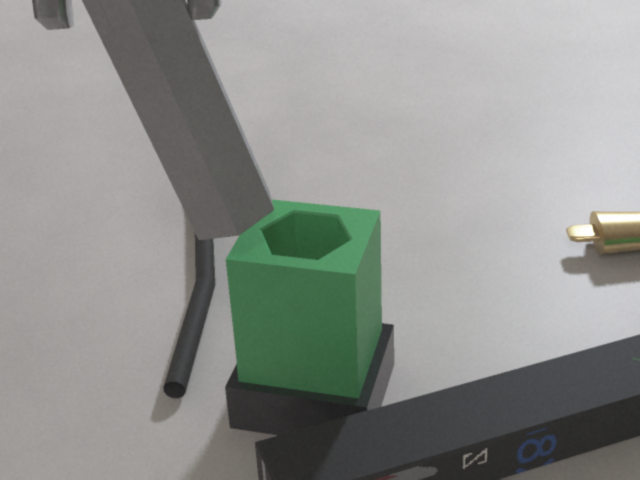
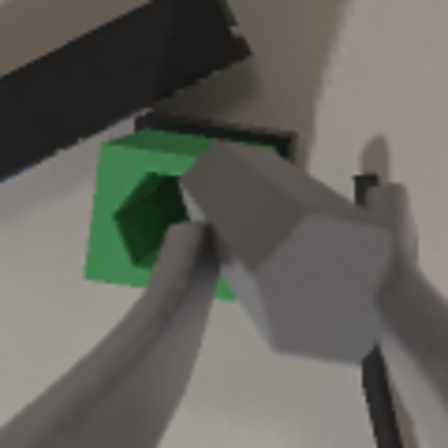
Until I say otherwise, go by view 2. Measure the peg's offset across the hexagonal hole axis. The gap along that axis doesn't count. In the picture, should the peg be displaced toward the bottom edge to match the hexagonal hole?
Yes
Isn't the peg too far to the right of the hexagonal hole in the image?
Yes
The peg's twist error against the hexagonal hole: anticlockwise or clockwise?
The twist error is clockwise.
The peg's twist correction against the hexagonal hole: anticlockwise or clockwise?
The twist correction is anticlockwise.
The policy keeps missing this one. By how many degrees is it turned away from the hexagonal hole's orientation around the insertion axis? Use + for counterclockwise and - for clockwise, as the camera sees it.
-6°
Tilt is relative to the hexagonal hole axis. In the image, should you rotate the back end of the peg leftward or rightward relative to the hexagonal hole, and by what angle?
Leftward, 18°
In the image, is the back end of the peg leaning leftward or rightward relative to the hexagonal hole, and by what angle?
Rightward, 18°
